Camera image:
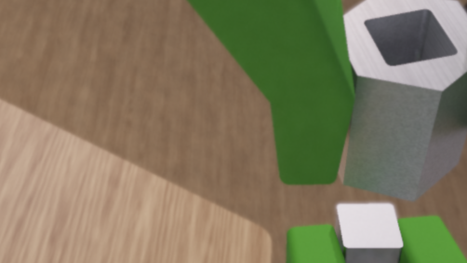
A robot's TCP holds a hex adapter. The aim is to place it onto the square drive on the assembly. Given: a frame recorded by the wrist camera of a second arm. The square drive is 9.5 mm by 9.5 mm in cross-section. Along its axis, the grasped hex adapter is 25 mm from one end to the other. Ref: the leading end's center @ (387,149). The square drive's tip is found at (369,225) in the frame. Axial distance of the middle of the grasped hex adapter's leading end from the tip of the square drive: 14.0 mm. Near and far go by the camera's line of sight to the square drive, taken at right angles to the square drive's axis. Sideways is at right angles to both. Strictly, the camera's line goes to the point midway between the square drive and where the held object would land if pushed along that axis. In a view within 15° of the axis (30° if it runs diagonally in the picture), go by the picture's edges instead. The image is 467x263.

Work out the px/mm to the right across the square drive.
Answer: 6.2
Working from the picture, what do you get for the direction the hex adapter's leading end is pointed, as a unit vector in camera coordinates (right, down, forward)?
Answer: [0.13, 0.70, 0.70]
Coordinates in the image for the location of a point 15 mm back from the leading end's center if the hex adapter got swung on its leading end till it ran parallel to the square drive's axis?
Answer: (397,78)
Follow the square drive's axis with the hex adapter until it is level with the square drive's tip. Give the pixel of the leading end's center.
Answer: (378,207)
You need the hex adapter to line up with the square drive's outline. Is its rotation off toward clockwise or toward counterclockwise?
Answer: It's off toward counterclockwise.
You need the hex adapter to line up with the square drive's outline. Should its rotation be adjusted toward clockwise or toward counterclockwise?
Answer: It should be adjusted toward clockwise.
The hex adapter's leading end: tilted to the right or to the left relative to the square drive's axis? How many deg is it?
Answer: left, 1°
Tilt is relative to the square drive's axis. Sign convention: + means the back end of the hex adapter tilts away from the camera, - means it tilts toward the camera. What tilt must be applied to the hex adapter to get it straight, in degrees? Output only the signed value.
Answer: +7
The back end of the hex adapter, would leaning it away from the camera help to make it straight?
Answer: Yes
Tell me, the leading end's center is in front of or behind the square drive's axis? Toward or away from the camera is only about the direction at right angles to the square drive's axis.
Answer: behind
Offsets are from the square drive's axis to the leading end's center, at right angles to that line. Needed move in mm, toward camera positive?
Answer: 4 mm
